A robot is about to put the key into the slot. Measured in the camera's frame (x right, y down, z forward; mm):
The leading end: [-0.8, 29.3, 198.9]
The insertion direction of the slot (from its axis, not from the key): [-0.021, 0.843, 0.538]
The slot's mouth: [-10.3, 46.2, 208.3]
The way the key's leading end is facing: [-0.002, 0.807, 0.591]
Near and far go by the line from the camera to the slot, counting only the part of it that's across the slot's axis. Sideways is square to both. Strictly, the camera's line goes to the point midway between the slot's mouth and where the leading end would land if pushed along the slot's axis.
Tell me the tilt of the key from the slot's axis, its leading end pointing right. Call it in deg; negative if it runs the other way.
+1
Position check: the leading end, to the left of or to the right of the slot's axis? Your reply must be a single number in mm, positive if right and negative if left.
+9.2
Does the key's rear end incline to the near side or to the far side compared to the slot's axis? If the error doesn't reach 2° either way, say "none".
Near side
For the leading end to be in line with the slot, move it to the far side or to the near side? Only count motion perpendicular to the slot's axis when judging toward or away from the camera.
Near side
